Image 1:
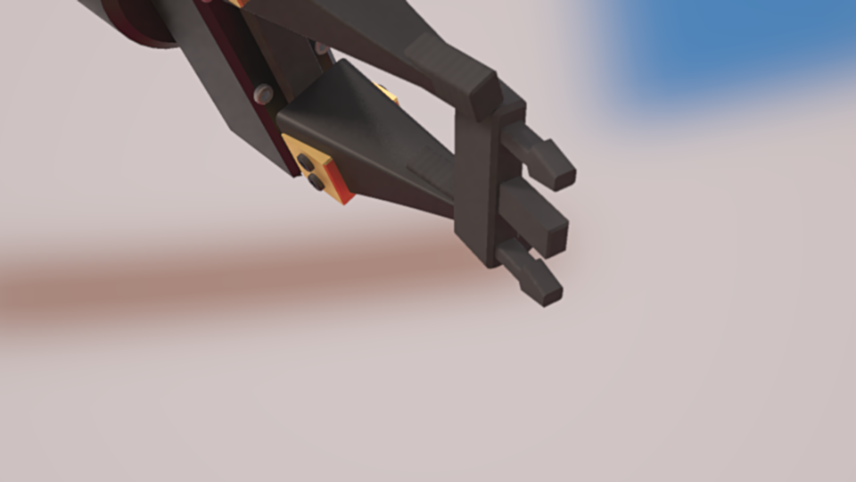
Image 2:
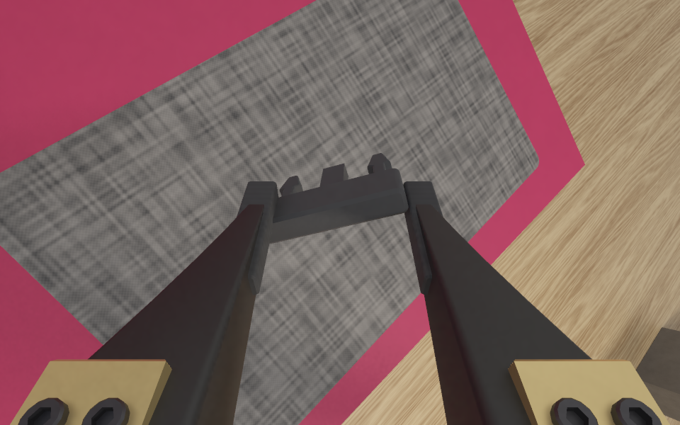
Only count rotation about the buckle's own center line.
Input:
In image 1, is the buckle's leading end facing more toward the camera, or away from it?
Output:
toward
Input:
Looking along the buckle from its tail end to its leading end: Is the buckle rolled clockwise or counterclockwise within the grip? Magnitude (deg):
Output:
counterclockwise, 17 degrees
